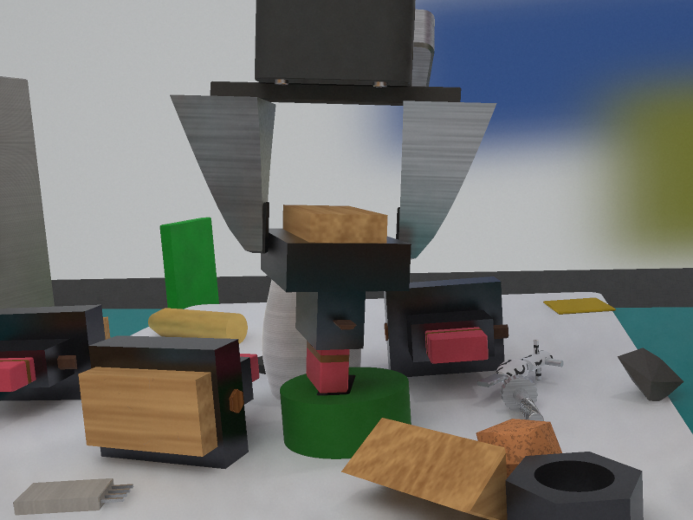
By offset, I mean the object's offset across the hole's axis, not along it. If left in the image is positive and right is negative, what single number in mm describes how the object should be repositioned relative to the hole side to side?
-4.0 mm

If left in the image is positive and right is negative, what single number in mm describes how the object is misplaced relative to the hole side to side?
+4.0 mm

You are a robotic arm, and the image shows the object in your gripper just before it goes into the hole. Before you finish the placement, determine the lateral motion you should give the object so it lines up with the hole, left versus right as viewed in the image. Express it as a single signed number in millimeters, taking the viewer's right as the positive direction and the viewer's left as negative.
+4.0 mm

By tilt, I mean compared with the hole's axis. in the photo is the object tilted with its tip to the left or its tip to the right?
left

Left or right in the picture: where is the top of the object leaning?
Right

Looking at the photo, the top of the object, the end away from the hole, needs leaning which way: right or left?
left

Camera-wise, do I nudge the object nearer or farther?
farther
